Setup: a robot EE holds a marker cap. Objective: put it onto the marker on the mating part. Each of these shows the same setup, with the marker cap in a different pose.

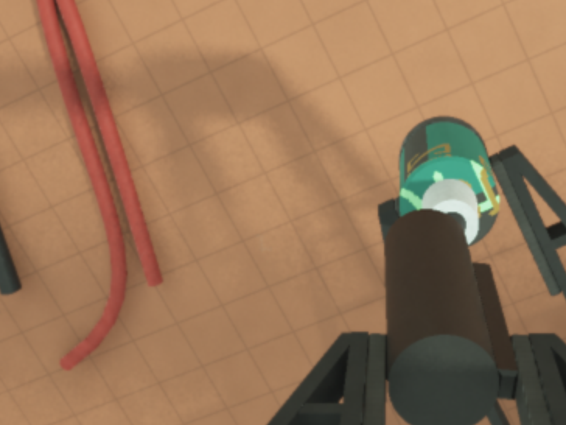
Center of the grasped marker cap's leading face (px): (425, 247)

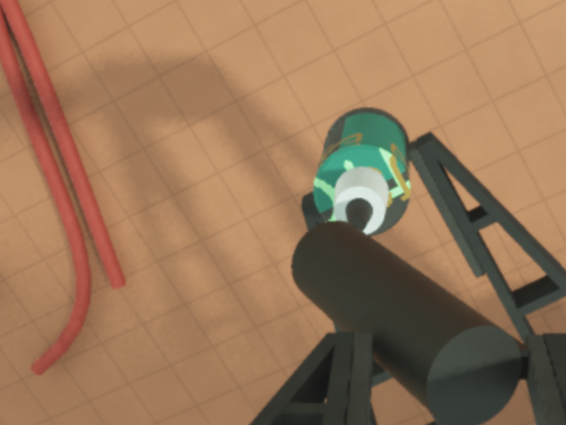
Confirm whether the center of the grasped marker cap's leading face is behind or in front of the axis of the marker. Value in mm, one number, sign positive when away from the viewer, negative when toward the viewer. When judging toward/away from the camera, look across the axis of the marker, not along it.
+2
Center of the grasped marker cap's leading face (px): (330, 260)

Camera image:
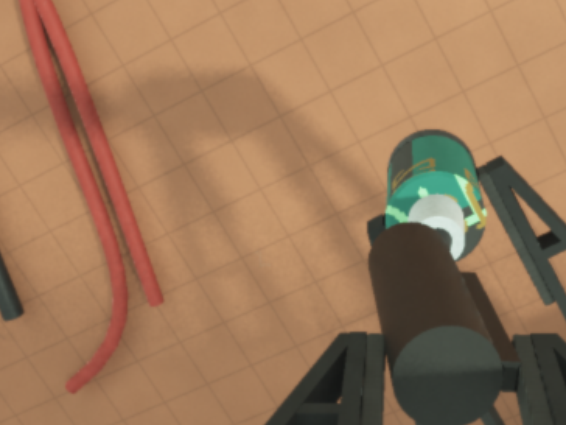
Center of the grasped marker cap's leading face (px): (409, 260)

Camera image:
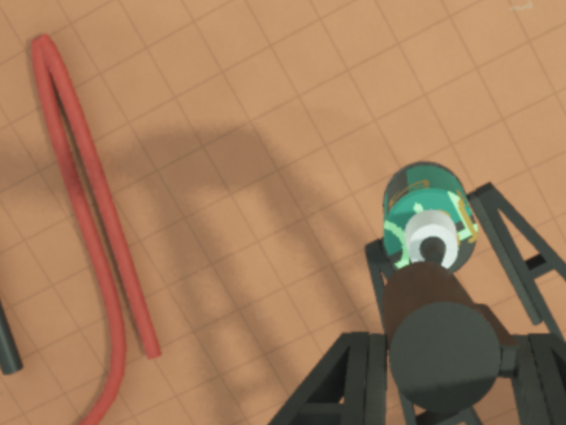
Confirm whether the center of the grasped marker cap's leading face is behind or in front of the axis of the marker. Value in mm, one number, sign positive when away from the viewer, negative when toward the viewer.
+3
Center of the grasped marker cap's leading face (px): (423, 301)

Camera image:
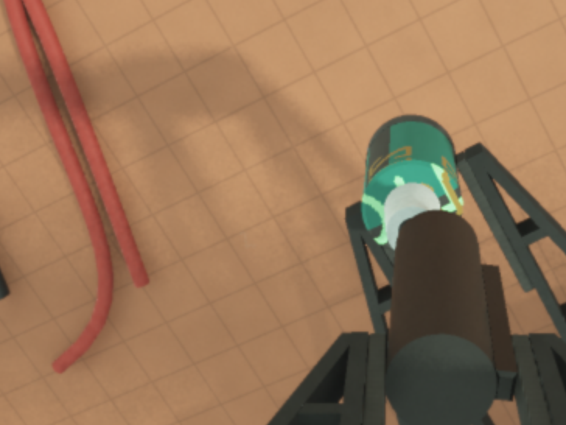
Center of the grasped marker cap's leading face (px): (437, 247)

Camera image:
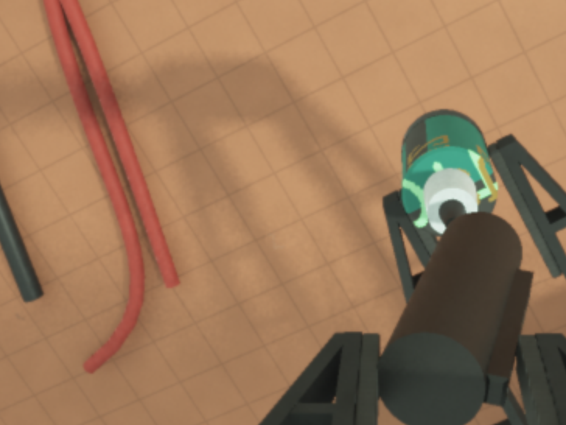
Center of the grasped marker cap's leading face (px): (480, 250)

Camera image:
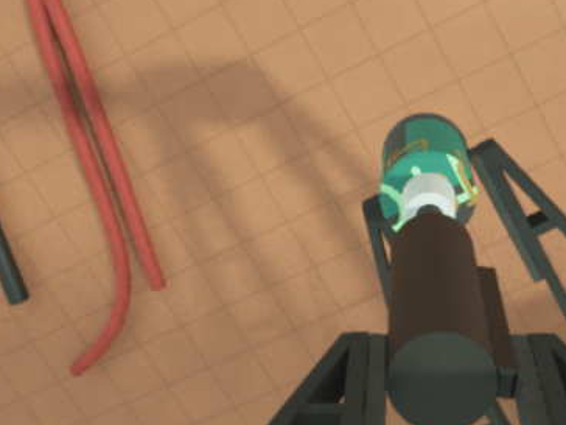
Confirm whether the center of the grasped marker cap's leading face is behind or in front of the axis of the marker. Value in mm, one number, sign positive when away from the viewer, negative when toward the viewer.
0
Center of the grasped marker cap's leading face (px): (432, 251)

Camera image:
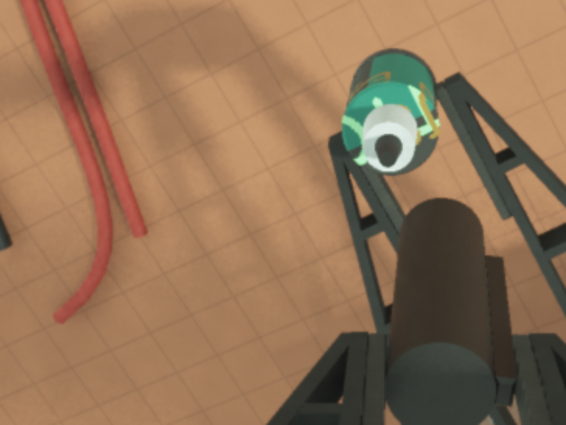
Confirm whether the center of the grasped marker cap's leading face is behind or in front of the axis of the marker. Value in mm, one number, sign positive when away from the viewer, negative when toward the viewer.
+8
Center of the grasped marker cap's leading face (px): (441, 235)
